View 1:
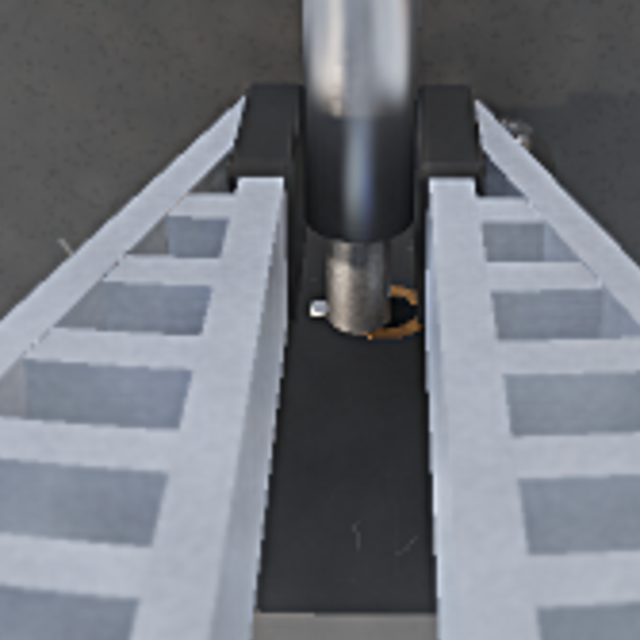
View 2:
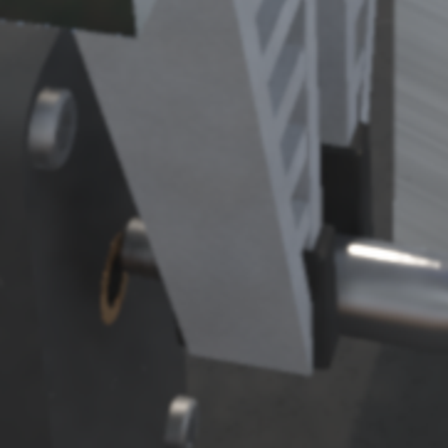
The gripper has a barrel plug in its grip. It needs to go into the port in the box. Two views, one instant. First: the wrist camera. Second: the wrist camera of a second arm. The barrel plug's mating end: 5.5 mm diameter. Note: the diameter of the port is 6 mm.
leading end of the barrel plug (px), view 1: [358, 323]
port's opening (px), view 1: [384, 311]
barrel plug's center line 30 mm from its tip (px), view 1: [361, 5]
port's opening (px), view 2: [115, 278]
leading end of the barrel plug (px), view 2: [122, 244]
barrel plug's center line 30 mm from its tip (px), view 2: [430, 301]
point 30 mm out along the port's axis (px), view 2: [423, 335]
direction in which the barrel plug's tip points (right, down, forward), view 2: [-0.94, -0.14, 0.30]
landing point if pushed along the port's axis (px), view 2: [121, 244]
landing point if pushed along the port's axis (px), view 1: [358, 324]
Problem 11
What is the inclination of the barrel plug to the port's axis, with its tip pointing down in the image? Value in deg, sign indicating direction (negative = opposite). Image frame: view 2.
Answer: -0.1
